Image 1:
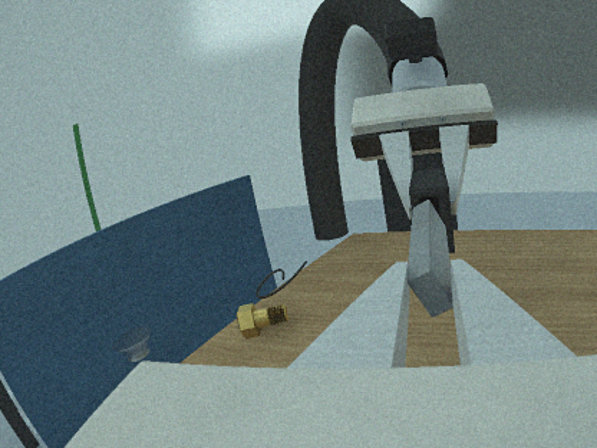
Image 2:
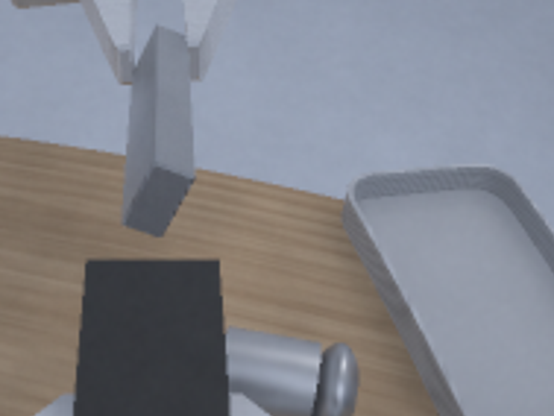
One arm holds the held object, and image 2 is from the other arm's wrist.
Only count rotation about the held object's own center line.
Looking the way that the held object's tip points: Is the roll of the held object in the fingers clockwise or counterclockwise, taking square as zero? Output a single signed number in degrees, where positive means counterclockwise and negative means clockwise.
28
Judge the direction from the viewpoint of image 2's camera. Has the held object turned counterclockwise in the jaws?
no
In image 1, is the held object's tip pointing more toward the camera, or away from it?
away
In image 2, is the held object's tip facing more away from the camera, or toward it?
toward
